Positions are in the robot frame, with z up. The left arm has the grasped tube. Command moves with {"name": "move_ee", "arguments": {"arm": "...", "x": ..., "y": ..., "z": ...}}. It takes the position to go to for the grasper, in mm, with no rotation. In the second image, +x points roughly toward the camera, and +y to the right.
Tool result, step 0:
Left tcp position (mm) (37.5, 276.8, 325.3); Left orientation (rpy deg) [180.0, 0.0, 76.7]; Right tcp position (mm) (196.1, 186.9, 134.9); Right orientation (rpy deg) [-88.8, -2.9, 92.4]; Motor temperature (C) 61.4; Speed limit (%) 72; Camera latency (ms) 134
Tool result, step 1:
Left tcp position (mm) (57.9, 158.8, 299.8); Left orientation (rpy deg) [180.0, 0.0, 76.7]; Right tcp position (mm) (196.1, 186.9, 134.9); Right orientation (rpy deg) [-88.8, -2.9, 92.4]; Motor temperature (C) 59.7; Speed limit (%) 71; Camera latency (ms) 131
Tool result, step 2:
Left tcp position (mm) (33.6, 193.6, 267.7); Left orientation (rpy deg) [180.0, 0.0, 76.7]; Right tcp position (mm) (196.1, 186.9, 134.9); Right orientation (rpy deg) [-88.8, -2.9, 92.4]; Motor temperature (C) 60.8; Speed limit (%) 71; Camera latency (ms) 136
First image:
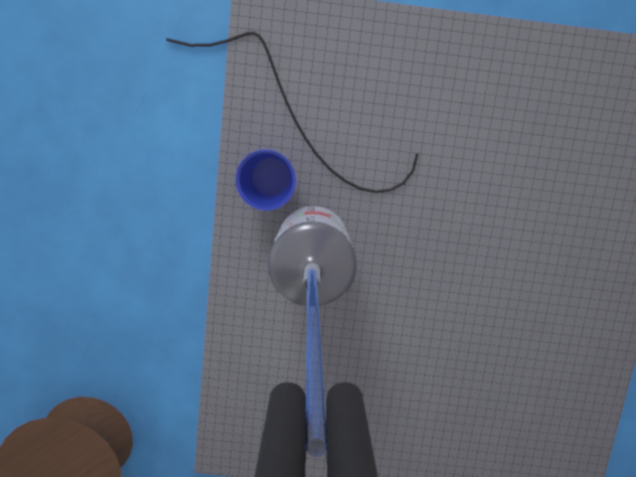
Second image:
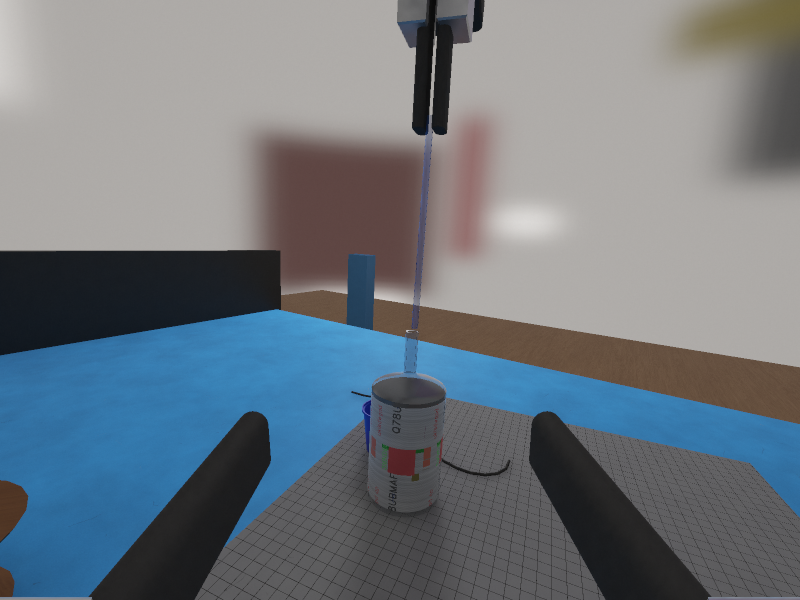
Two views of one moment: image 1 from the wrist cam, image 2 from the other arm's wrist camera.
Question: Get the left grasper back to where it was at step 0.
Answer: {"name": "move_ee", "arguments": {"arm": "left", "x": 37.5, "y": 276.8, "z": 325.3}}
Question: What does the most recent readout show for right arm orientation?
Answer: [-88.8, -2.9, 92.4]
